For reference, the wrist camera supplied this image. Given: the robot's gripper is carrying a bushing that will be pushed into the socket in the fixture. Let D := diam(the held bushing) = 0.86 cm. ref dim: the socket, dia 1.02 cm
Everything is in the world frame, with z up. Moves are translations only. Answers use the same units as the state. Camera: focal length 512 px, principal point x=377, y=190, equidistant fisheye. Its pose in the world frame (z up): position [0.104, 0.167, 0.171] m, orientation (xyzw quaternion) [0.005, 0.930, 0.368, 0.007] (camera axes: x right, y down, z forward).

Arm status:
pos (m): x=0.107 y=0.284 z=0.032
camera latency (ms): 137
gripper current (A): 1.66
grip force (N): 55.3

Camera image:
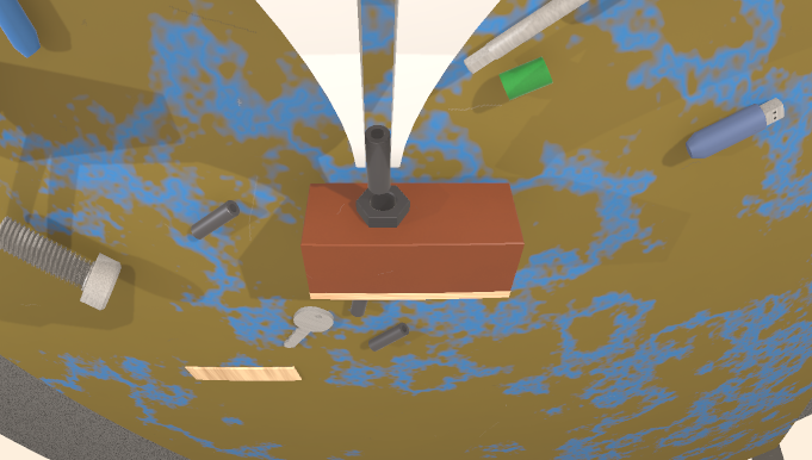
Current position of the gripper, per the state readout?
x=0.107 y=0.284 z=0.032
